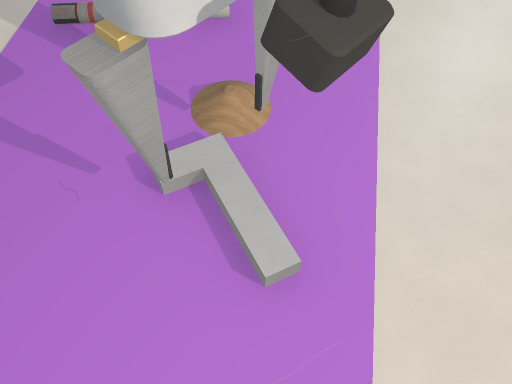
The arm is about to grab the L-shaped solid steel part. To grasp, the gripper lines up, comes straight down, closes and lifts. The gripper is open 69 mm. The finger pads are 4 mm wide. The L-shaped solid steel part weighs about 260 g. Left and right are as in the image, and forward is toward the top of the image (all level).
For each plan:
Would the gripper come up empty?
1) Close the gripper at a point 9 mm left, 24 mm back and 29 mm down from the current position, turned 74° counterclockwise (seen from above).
Yes
